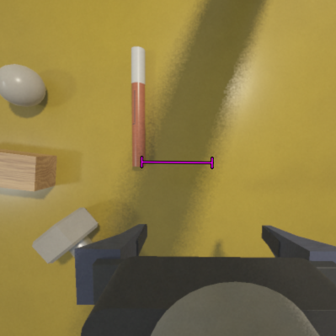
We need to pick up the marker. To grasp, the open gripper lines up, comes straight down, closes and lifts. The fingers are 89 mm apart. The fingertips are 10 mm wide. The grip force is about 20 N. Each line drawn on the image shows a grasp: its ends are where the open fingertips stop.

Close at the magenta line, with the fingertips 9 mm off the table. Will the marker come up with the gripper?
No
